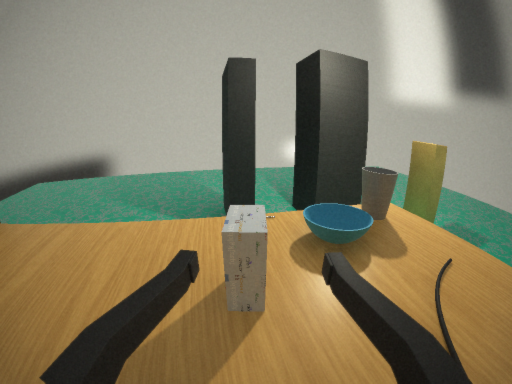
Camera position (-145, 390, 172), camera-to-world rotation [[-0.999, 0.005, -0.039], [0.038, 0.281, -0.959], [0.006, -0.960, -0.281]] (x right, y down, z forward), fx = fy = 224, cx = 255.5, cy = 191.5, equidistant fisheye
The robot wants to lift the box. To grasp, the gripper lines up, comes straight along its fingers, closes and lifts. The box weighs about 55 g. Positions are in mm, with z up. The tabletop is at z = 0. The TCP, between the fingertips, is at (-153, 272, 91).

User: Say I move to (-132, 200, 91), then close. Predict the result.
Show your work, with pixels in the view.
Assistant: Open fingertips: (191, 218) and (276, 220)
Their height above the table: 91 mm
Way in: clear.
The fingers overlap it by 28 mm from their tips.
Width at the pads: 38 mm
Once gripped, the pads press on it head-on.
Weight: about 55 g
Center of mass: (246, 257)
The pads can hold that.
Answer: It's held firmly, and lifts cleanly.
